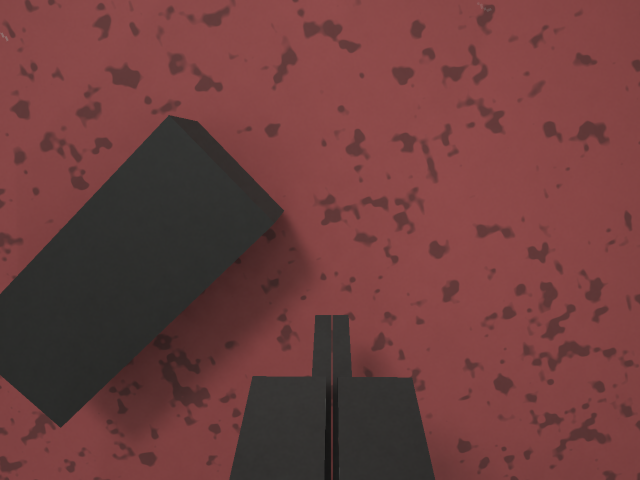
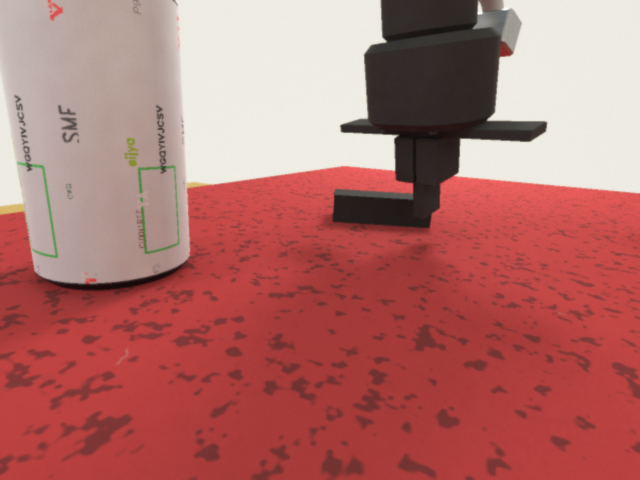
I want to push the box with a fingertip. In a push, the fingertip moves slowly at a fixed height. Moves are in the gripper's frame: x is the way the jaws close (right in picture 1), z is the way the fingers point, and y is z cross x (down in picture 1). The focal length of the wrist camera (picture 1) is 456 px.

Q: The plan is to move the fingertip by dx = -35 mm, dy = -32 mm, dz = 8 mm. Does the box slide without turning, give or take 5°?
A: No
